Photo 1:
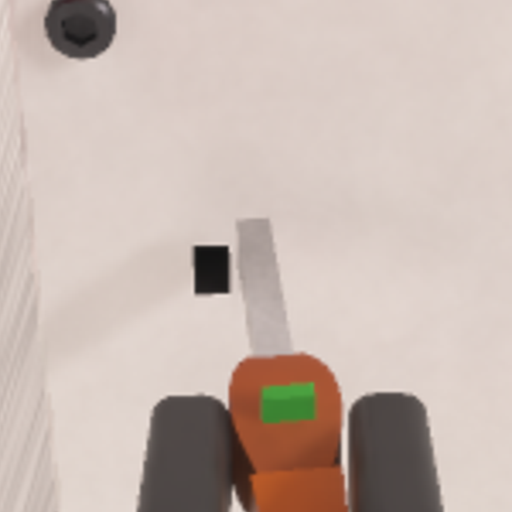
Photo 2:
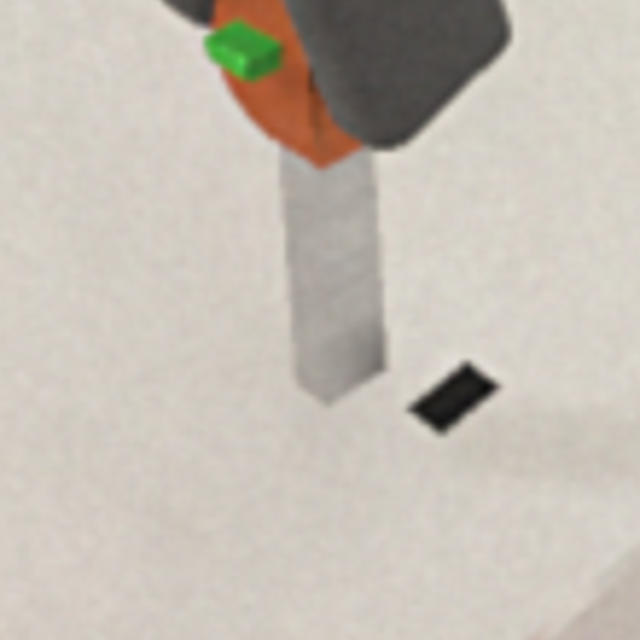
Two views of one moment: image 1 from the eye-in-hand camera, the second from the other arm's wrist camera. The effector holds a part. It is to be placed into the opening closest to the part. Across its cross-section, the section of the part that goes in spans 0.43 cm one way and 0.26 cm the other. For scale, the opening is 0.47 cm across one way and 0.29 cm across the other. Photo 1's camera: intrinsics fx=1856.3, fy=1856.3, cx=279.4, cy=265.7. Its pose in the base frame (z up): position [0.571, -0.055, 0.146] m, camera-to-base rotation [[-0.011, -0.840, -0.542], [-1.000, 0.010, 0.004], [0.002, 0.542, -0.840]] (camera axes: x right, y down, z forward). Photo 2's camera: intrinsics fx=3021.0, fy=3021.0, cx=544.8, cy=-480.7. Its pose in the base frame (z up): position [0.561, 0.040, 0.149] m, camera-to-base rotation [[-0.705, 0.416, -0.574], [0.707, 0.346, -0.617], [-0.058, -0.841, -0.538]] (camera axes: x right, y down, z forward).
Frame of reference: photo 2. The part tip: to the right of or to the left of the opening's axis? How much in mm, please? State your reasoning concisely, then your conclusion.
Tip at [341, 378], opening at [454, 397]
Gap along the axis ≈ 3.0 mm
Pushed straight in, it lands at [347, 416]
Its miss has a component of 108.5 px left
Scale that way ≈ 18.46 px/mm
Offset = 108.5 / 18.46 = 5.9 mm
Answer: 5.9 mm left

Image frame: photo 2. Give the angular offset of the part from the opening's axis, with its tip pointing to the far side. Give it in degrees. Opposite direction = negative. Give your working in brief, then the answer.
Tip at [341, 378]
10 mm back along its center line: [331, 222]
If it were straight, that would be at [323, 246]
The difference has a component of 25.4 px to the far side
At about 13.96 px/mm, that's 25.4 / 13.96 = 1.8 mm
Its rear end leans asin(1.8 / 10) = 10° that way, so its tip points to the near side
Answer: -10

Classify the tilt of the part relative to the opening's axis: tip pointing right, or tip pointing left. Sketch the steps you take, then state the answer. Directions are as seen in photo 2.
Tip at [341, 378]
10 mm back along its center line: [331, 222]
If it were straight, that would be at [323, 246]
The difference has a component of 10.0 px right
At about 19.24 px/mm, that's 10.0 / 19.24 = 0.5 mm
Its rear end leans asin(0.5 / 10) = 3° that way, so its tip points left
Answer: left
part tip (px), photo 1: [252, 238]
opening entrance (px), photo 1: [211, 270]
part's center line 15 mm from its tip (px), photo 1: [275, 374]
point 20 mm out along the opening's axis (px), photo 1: [203, 422]
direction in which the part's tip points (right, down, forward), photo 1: [-0.12, -0.66, 0.74]
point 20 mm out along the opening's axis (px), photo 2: [424, 129]
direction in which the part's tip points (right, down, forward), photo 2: [0.03, 0.93, 0.37]
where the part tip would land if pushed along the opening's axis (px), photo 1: [253, 218]

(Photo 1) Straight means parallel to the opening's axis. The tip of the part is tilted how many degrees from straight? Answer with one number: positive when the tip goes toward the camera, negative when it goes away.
+8°
